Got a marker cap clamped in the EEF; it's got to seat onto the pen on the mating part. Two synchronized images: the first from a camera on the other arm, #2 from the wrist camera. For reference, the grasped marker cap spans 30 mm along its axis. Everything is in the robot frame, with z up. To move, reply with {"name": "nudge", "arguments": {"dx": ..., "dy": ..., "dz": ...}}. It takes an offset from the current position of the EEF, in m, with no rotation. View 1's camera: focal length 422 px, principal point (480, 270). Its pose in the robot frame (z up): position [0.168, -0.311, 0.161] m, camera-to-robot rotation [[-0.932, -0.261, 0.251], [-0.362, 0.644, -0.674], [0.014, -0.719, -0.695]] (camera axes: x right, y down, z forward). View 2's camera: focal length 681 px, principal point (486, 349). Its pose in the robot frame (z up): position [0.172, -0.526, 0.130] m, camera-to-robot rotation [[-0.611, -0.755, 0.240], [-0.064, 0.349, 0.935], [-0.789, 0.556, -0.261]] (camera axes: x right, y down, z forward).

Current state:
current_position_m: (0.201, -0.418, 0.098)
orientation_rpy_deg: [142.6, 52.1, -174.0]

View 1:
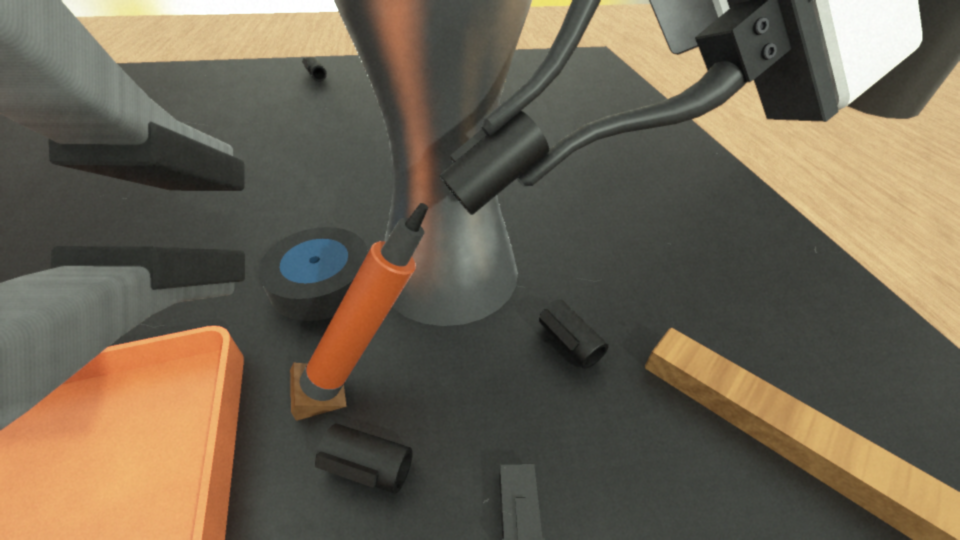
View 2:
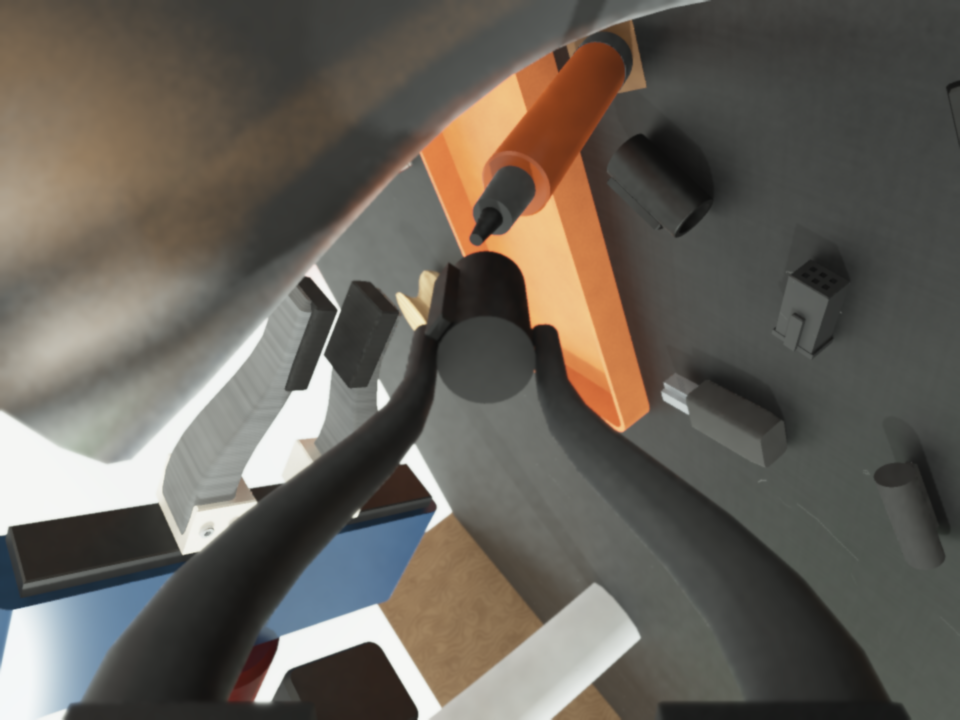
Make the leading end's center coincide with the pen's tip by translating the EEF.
{"name": "nudge", "arguments": {"dx": 0.010, "dy": 0.001, "dz": -0.005}}

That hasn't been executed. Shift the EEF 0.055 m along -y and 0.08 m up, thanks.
{"name": "nudge", "arguments": {"dx": 0.000, "dy": -0.055, "dz": 0.080}}

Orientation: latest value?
[142.6, 52.1, -174.0]
